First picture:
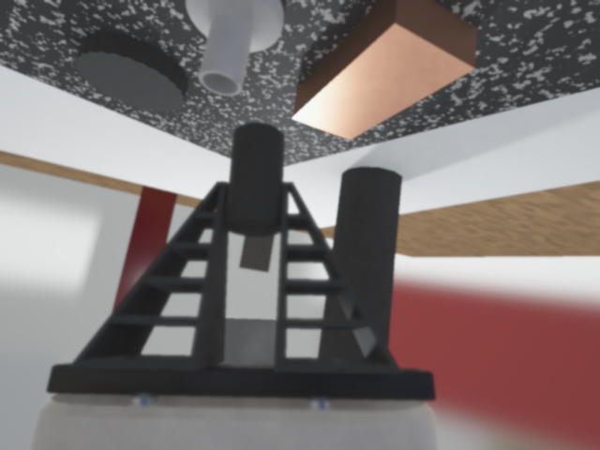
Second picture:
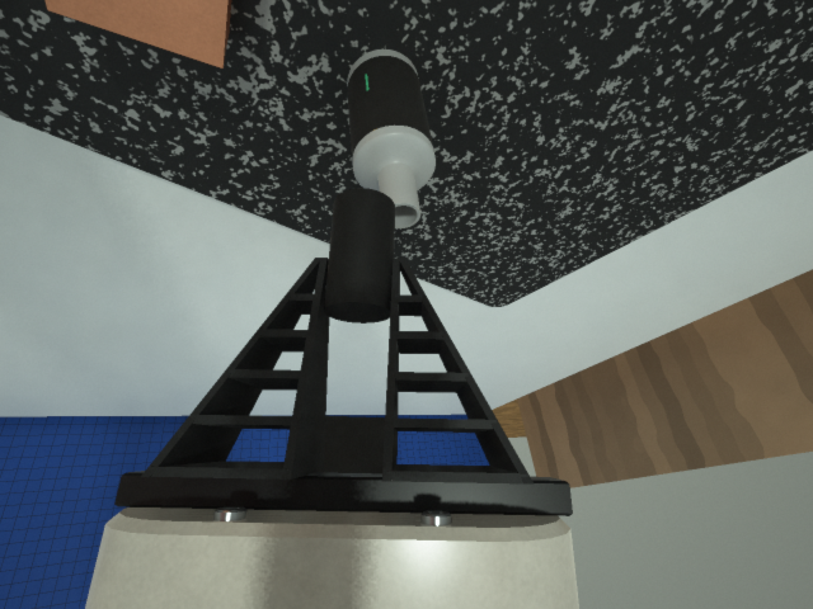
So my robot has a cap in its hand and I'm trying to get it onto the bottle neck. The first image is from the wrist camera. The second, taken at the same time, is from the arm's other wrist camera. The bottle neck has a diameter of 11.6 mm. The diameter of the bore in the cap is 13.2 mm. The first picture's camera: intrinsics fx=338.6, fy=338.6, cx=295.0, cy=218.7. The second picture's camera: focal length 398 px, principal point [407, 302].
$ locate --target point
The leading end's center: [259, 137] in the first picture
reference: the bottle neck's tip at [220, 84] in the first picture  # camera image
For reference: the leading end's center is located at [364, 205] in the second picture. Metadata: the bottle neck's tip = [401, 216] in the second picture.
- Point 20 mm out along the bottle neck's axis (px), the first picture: [205, 153]
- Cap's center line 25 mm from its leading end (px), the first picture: [254, 214]
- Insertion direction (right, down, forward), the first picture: [0.15, -0.97, 0.19]
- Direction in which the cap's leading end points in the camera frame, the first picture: [0.02, -0.94, 0.34]
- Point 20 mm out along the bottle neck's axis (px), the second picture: [409, 272]
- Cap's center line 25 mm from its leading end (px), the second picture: [359, 296]
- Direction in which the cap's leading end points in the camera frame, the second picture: [0.02, -0.94, 0.34]
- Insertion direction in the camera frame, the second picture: [-0.12, -0.87, 0.47]
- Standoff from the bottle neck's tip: 7.3 mm
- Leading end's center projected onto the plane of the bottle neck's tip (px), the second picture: [363, 184]
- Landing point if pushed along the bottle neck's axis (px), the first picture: [263, 115]
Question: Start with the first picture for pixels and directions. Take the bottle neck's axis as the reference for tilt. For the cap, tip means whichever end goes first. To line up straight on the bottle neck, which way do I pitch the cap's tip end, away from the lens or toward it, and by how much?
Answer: Toward the lens, 10°
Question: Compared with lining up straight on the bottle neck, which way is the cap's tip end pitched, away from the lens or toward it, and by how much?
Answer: Away from the lens, 10°
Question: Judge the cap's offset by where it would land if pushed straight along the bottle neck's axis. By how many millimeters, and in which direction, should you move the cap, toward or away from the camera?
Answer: 11.1 mm toward the camera
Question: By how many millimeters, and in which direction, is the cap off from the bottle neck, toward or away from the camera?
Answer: 11.1 mm away from the camera
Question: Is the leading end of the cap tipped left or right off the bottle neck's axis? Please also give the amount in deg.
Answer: Left, 5°
